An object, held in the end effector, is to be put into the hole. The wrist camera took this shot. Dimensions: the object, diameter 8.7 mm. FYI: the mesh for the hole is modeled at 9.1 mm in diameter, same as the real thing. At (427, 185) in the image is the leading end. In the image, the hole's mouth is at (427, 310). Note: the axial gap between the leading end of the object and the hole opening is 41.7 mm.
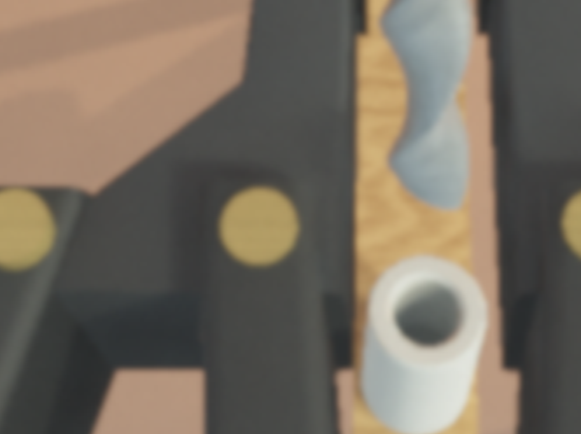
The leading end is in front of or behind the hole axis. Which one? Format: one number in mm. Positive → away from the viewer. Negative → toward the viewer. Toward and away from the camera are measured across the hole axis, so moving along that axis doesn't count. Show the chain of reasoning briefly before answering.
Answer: Leading end at (427, 185), hole at (427, 310)
Gap along the axis ≈ 41.7 mm
Pushed straight in, it lands at (407, 329)
Its miss has a component of 22.3 px toward the viewer
Scale that way ≈ 7.55 px/mm
Offset = 22.3 / 7.55 = 3.0 mm
Answer: -3.0

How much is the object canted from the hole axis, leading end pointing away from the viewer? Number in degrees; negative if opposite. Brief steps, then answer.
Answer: Leading end at (427, 185)
20 mm back along its center line: (425, 67)
If it were straight, that would be at (441, 92)
The difference has a component of 23.4 px away from the viewer
At about 9.15 px/mm, that's 23.4 / 9.15 = 2.6 mm
Its back end leans asin(2.6 / 20) = 7° that way, so its leading end points toward the viewer
Answer: -7

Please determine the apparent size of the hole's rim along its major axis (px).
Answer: 70 px

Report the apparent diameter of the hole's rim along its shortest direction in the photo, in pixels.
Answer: 67 px

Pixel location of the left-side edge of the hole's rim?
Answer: (392, 304)

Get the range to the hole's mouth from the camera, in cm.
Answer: 19.7 cm

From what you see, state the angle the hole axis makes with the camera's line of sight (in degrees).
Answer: 21 degrees
